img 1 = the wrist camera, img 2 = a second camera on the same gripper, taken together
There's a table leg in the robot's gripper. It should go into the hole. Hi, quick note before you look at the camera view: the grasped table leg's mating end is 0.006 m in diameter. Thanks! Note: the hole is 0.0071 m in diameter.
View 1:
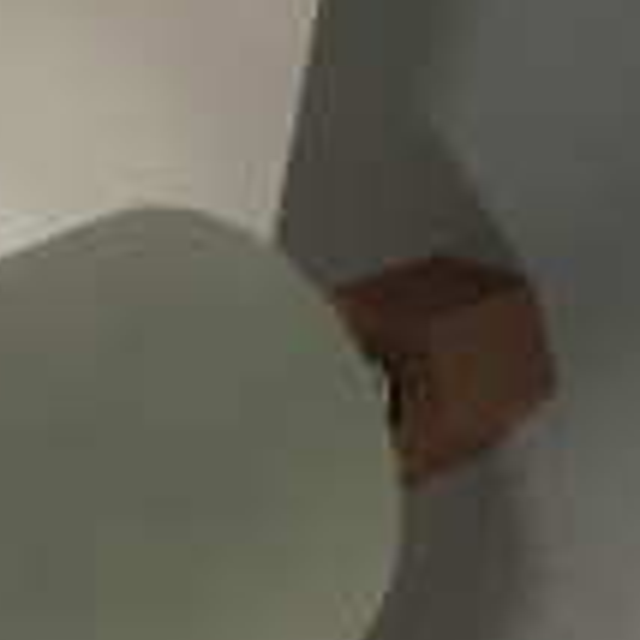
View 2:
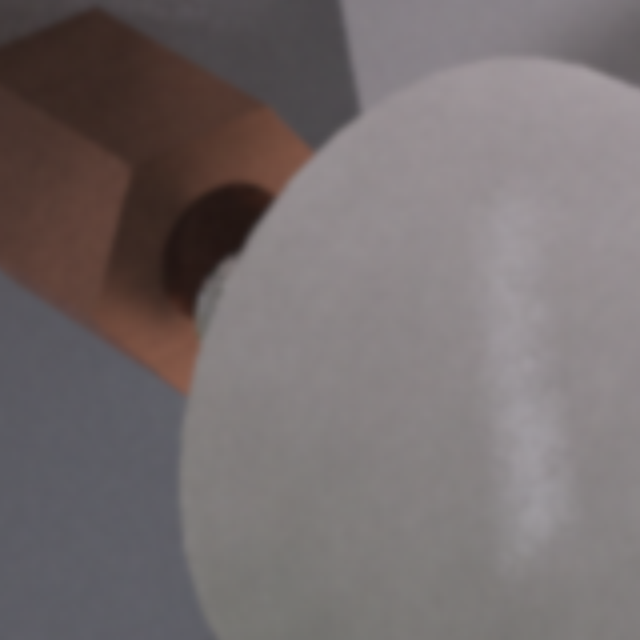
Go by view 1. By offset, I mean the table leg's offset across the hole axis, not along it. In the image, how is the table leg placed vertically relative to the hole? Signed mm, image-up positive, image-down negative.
+1 mm
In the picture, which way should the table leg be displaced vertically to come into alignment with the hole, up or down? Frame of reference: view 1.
Down
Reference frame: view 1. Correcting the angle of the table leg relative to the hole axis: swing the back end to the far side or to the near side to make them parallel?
near side
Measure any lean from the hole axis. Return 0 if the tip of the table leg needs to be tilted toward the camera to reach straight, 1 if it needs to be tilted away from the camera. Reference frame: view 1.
1
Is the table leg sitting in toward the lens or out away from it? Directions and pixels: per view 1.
in
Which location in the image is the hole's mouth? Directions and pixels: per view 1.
[355, 396]
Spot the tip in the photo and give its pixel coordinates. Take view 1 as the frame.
[353, 384]
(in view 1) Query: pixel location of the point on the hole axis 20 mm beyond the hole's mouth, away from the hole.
[168, 470]
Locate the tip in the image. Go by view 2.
[245, 310]
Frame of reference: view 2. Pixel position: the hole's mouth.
[227, 253]
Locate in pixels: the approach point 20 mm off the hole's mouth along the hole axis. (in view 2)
[505, 426]
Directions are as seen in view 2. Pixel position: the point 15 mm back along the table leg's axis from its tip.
[464, 405]
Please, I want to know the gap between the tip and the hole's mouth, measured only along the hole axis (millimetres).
2
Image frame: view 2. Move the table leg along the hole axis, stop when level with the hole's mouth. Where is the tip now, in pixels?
[217, 292]
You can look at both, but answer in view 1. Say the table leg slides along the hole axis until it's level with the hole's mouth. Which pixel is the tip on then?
[372, 377]
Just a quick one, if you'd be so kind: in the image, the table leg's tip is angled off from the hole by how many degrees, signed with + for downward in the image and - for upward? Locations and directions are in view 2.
+6.3°
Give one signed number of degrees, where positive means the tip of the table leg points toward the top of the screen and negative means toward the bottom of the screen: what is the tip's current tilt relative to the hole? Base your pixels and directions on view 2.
-6.3
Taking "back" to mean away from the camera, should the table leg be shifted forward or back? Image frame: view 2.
forward
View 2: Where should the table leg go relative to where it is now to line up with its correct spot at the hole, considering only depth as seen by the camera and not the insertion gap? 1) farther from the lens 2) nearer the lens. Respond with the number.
2
